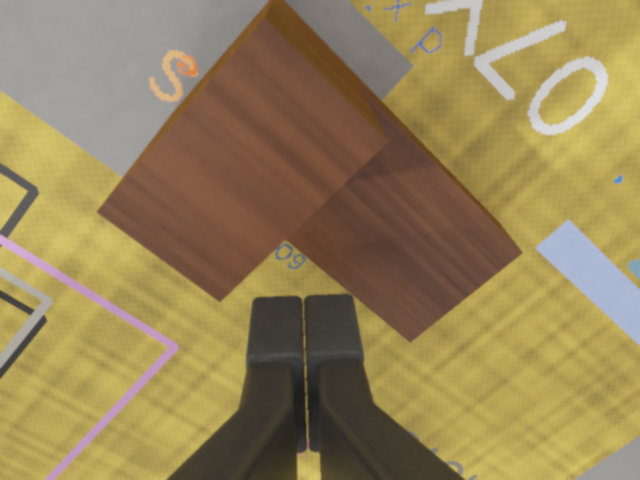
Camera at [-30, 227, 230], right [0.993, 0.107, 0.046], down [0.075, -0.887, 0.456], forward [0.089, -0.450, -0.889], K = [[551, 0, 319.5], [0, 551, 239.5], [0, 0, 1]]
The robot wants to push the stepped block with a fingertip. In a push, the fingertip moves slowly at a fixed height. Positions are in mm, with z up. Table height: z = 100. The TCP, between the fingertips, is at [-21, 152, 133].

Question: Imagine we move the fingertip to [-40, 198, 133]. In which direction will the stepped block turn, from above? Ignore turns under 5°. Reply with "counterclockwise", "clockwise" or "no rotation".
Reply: clockwise

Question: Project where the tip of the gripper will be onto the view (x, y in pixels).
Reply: [225, 130]

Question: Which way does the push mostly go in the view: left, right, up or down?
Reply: up
